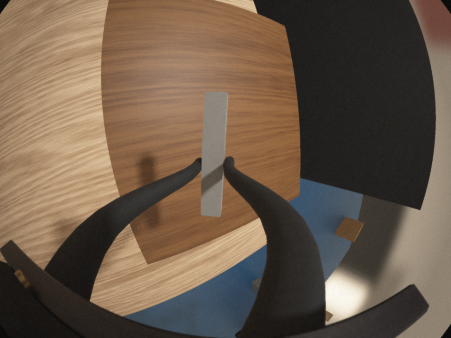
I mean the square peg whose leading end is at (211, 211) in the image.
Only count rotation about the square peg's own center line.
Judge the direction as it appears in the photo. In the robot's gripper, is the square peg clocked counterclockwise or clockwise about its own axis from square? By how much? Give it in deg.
0°

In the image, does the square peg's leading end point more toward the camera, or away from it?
away

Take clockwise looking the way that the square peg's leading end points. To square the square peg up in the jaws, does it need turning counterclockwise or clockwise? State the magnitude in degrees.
0°
